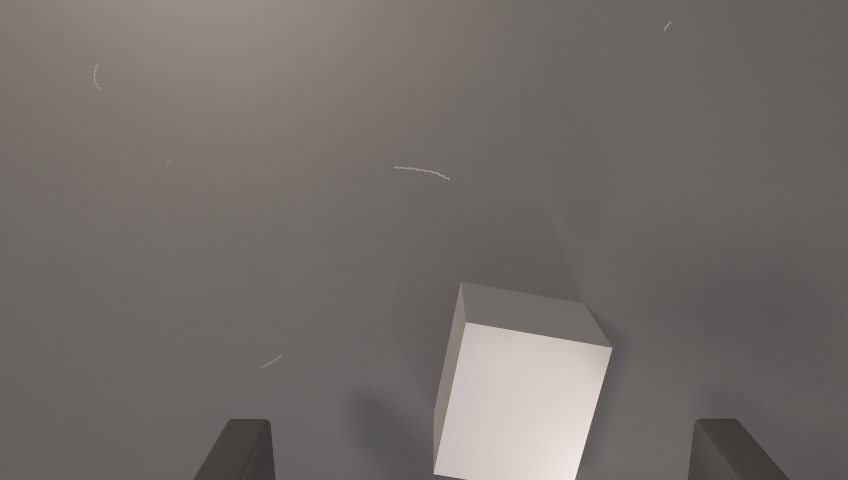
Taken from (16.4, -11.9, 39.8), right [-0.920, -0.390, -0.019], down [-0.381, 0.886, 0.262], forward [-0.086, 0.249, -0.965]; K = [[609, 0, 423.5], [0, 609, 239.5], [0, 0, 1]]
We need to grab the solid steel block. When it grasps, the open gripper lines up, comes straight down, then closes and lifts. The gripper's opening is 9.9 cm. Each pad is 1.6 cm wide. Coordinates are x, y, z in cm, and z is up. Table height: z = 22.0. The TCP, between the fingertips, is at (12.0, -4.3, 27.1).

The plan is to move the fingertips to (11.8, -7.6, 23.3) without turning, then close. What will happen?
It slips out as the fingers close.

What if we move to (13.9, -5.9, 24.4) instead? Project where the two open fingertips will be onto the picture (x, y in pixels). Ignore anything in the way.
(252, 324) and (617, 322)

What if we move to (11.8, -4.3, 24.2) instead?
(308, 396) and (656, 395)

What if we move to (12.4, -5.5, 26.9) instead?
(277, 403) and (698, 402)
